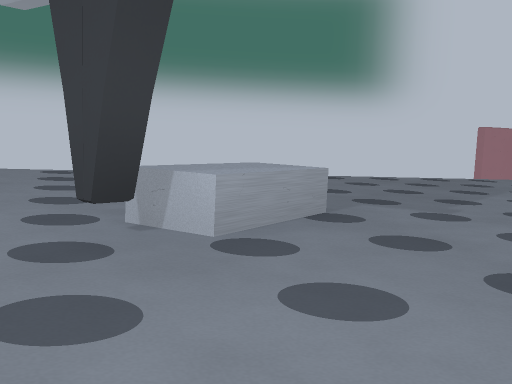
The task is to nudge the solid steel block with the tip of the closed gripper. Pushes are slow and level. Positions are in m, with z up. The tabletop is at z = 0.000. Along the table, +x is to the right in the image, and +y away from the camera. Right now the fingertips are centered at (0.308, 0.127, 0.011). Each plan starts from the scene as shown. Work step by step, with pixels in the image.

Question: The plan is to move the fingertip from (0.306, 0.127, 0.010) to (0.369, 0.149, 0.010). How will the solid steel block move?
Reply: Center of mass: (238, 192)
Path: (98, 205) to (287, 206)
Looking along the push, its line passes 0.038 m right of the center of mass.
Pushing on the right turns it counterclockwise.
Answer: It slides, and turns counterclockwise by about 35° (seen from above).

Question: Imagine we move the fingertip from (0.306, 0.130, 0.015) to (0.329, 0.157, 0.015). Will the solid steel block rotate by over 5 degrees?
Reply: Center of mass: (238, 192)
Path: (100, 188) to (181, 184)
The line of the push goes through the center of mass.
That leaves almost no lever to turn it.
Answer: No.

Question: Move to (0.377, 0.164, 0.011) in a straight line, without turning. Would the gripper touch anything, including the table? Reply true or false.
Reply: Path of the gripper's tip: (105, 201) to (304, 198)
Height above the table: 0.011 m to 0.011 m
After 0.016 m, a finger hits the solid steel block at (162, 169).
Answer: true

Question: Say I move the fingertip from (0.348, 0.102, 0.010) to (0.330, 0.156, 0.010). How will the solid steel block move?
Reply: Center of mass: (238, 192)
Path: (222, 221) to (183, 197)
Looking along the push, its line passes 0.027 m left of the center of mass.
Pushing on the left turns it clockwise.
Answer: It slides, and turns clockwise by about 20° (seen from above).

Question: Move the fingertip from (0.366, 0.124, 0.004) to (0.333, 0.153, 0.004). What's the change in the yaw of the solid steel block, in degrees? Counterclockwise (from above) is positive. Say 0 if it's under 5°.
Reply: Center of mass: (238, 192)
Path: (281, 232) to (188, 214)
Looking along the push, its line passes 0.033 m left of the center of mass.
Pushing on the left turns it clockwise.
Answer: -26

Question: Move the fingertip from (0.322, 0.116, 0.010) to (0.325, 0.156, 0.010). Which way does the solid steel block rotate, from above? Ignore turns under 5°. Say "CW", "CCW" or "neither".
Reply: Center of mass: (238, 192)
Path: (140, 211) to (170, 197)
Looking along the push, its line passes 0.023 m left of the center of mass.
Pushing on the left turns it clockwise.
Answer: CW
